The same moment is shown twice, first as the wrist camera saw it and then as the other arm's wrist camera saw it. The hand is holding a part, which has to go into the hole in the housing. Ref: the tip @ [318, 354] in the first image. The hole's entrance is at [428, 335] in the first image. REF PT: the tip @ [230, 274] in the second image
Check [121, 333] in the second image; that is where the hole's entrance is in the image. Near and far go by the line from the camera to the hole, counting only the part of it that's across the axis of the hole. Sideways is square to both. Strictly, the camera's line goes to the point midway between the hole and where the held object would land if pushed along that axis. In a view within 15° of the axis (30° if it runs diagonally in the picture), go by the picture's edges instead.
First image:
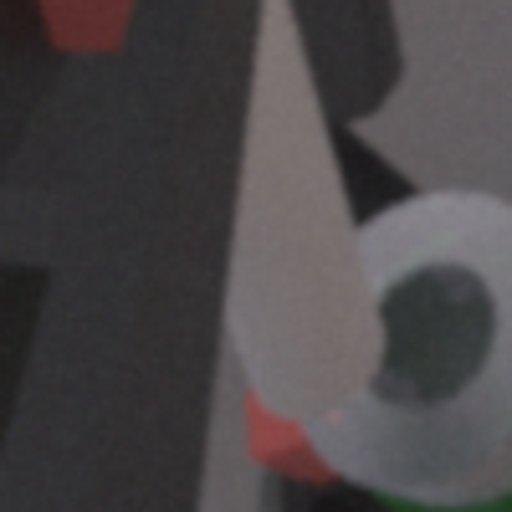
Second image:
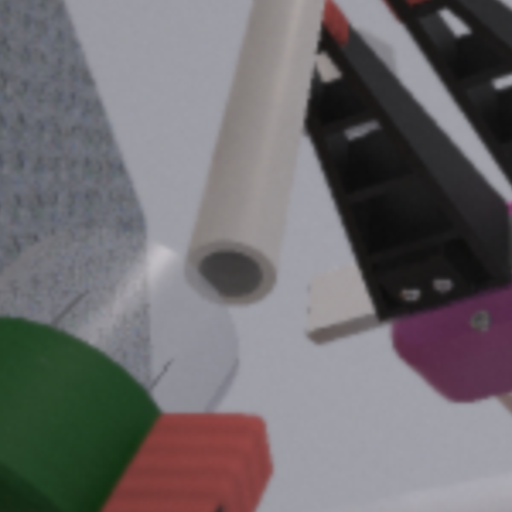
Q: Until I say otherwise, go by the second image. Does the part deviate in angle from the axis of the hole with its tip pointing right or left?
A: right
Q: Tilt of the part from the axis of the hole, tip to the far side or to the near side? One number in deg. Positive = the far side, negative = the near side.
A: 4
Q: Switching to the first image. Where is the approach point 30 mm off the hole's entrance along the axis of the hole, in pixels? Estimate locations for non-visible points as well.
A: [327, 278]
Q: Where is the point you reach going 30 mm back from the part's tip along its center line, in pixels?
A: [258, 179]
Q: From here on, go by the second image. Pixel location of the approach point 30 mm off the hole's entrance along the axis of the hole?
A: [226, 206]
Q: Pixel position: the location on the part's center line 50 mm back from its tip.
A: [279, 47]
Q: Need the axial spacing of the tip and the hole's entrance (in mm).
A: 17.4 mm
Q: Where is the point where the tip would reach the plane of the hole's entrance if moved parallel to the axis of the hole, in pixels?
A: [170, 354]
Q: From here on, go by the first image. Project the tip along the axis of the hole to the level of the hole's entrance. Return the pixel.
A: [378, 382]
